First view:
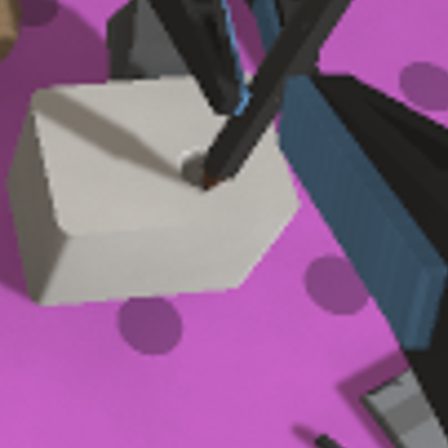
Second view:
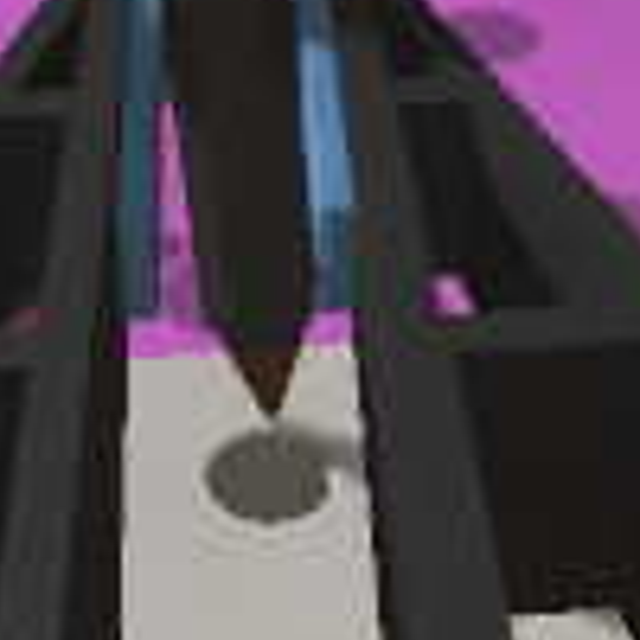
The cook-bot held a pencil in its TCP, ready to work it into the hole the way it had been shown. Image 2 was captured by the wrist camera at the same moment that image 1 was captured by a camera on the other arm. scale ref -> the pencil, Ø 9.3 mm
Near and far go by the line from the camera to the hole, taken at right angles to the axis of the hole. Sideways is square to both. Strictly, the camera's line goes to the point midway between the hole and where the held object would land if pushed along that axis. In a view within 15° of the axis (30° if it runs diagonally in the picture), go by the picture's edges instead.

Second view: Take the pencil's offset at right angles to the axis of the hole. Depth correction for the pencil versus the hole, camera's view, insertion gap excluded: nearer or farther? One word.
nearer

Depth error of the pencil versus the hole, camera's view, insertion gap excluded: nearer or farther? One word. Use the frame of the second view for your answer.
farther

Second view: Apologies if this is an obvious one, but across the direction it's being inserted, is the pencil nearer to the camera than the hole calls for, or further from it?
further

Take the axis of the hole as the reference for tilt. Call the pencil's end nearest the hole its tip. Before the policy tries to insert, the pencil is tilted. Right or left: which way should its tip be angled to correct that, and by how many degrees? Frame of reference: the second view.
Left, 4 degrees

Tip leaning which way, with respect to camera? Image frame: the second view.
Away from the camera.

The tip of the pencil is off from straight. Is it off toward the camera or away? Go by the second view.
away

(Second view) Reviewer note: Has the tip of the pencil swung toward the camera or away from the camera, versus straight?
The tip has swung 4° away from the camera.
